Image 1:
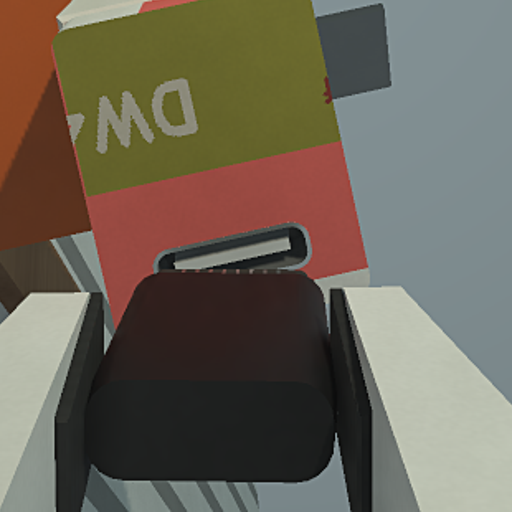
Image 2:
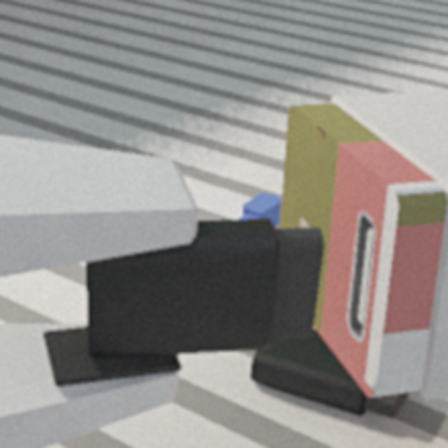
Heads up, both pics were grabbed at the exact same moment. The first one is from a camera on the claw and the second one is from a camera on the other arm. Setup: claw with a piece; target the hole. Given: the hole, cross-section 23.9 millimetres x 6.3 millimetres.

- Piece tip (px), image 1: (231, 288)
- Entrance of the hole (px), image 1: (232, 258)
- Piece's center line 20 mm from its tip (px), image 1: (222, 344)
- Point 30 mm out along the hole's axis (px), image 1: (233, 372)
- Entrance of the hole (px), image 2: (361, 277)
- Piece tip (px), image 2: (315, 283)
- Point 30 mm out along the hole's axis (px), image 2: (205, 293)
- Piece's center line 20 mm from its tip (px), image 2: (206, 288)
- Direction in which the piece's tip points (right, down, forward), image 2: [0.99, -0.04, 0.12]
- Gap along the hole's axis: 9.1 mm
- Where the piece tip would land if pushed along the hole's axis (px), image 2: (361, 278)
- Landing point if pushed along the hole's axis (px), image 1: (231, 259)
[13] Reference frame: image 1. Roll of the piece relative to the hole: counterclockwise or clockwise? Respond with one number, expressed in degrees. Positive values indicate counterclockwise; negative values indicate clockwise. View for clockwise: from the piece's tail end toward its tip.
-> -12
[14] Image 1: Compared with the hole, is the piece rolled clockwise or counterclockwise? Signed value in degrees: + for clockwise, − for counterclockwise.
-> 12
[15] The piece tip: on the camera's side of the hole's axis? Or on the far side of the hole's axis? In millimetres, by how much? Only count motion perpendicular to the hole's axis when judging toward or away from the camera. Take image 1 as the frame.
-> 0.1 mm to the far side
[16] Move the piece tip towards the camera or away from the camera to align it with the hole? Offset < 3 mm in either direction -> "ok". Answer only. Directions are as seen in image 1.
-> ok
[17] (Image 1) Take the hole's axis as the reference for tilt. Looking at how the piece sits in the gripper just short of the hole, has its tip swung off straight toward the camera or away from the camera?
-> Its tip has swung 9° away from the camera.
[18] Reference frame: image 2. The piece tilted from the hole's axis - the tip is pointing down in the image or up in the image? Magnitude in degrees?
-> 3° down
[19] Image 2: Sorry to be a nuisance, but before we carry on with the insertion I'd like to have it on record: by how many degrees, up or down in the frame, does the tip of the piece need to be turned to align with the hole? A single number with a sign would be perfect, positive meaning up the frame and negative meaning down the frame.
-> +3°
